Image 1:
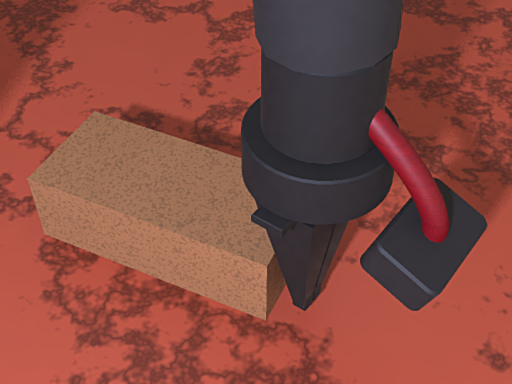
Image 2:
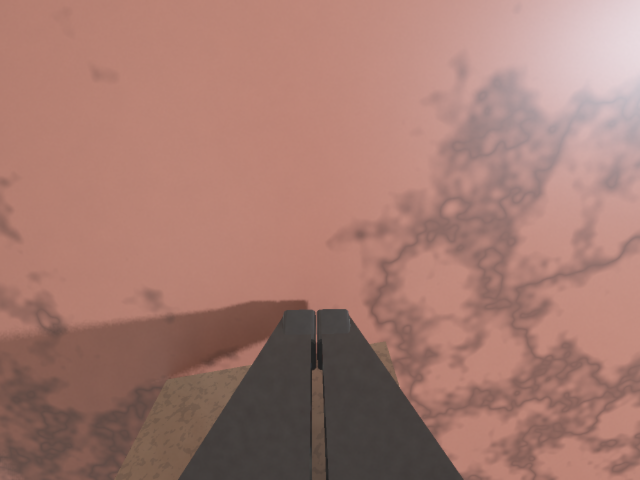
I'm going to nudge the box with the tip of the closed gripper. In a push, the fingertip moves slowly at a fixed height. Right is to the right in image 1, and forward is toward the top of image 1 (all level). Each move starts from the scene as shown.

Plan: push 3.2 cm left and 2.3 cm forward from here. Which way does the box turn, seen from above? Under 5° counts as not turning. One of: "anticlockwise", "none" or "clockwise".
none

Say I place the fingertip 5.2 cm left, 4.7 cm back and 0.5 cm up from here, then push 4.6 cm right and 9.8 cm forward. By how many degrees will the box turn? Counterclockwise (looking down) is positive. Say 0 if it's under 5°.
36

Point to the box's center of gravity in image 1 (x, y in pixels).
(174, 209)

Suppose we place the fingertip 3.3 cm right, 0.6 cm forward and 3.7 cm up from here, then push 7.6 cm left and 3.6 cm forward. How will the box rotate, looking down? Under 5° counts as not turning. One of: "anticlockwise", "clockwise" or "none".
none

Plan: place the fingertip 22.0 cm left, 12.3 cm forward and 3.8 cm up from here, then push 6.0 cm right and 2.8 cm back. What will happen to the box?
It slides along with almost no turn.
